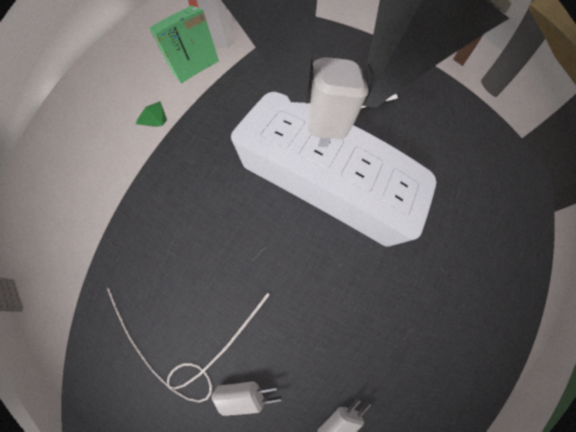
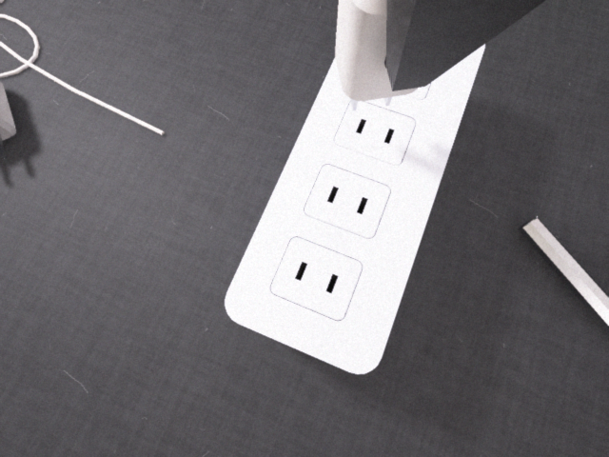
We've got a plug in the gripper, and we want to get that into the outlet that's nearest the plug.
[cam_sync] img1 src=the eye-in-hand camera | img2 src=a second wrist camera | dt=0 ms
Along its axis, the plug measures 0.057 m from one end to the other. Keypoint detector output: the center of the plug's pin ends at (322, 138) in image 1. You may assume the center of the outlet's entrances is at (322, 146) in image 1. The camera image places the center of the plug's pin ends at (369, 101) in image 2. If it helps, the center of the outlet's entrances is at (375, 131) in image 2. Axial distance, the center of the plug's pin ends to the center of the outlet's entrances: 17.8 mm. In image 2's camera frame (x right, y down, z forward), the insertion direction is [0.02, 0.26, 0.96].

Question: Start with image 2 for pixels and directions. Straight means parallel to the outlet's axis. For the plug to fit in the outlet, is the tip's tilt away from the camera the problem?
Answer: Yes
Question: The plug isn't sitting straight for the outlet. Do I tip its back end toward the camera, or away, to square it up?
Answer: Away
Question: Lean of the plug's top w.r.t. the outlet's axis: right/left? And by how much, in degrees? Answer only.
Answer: 0°
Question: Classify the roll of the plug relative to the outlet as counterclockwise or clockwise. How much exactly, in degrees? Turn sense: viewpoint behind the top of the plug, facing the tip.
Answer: 31° counterclockwise
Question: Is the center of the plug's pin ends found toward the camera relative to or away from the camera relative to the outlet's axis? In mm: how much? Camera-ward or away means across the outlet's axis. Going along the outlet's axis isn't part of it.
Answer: 0 mm
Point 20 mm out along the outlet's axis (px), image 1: (326, 130)
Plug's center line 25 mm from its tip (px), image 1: (329, 114)
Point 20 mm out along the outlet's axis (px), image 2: (384, 102)
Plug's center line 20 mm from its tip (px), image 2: (378, 66)
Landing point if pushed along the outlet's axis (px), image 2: (362, 127)
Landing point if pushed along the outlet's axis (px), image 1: (319, 152)
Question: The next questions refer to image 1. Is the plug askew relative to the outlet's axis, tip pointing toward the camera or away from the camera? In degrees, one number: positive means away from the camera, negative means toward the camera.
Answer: 1
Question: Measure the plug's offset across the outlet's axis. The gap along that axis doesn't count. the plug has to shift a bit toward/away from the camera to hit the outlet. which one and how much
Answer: away, 5 mm
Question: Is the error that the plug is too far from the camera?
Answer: No
